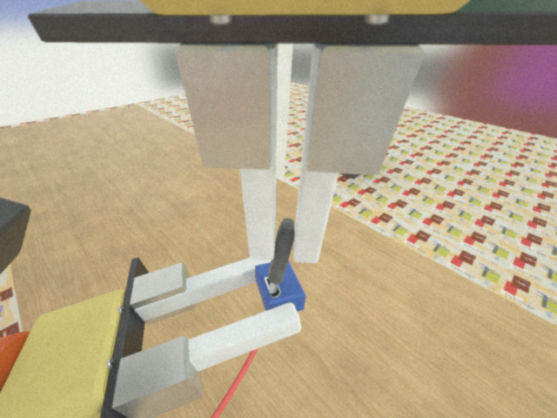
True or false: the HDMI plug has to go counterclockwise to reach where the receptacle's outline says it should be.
True.
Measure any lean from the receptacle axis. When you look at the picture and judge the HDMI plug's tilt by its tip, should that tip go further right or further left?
The tip should go further right.
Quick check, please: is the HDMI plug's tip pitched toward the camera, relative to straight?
Yes
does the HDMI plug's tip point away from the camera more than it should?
no
